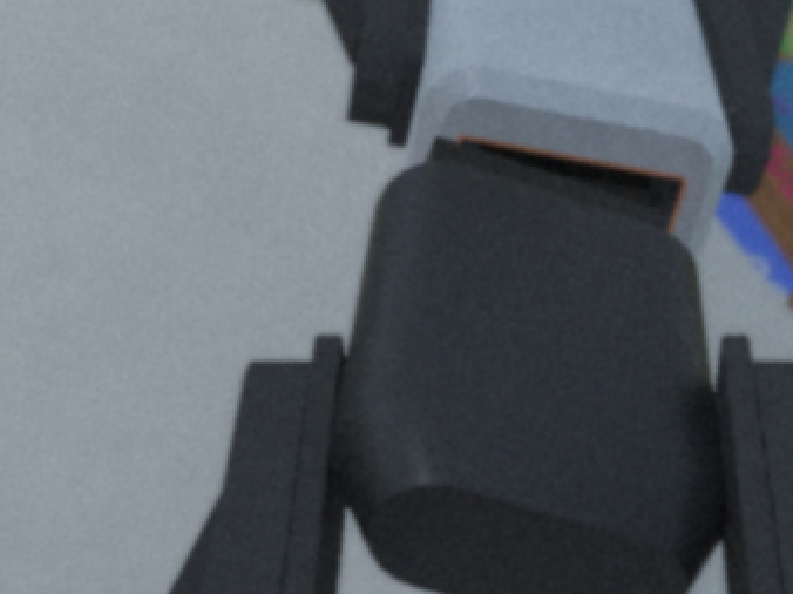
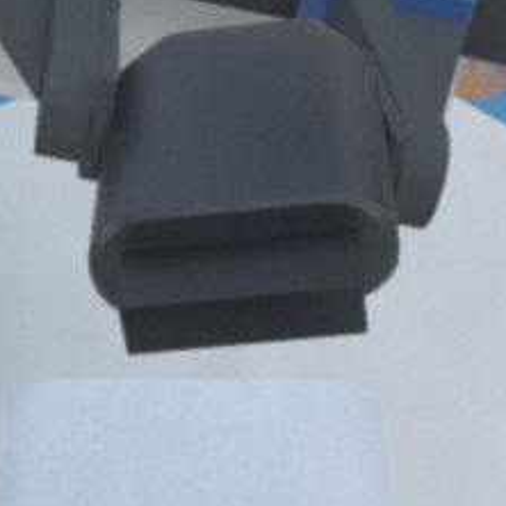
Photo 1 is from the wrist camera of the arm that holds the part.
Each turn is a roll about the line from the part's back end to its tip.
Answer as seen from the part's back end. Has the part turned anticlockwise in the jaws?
No

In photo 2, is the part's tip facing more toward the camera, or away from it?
Toward

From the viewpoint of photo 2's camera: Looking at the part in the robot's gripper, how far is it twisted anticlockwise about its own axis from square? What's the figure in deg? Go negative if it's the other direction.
+21

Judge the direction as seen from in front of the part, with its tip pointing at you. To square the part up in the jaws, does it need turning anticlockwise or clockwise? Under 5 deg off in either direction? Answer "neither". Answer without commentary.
Clockwise
